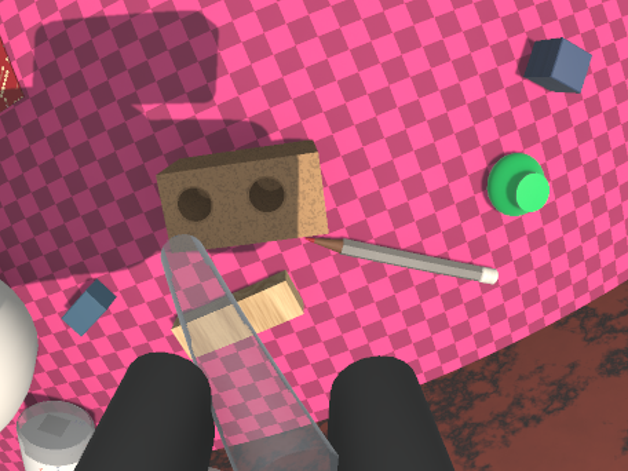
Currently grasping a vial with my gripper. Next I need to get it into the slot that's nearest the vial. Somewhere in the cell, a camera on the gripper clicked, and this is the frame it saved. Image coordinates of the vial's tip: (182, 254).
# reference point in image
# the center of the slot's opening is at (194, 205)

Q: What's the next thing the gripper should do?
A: Tilt the vial's back end 21° left, pivoting on its tip. Shift the vial 7.8 mm left. Then guide it straight in.
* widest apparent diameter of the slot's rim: 35 px
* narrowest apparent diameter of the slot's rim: 33 px
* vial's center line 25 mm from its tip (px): (197, 288)
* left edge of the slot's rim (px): (177, 205)
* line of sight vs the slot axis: 19°
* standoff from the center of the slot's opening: 57.1 mm
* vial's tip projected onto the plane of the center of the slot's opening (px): (213, 205)
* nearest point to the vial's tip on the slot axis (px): (156, 254)
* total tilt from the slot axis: 21°
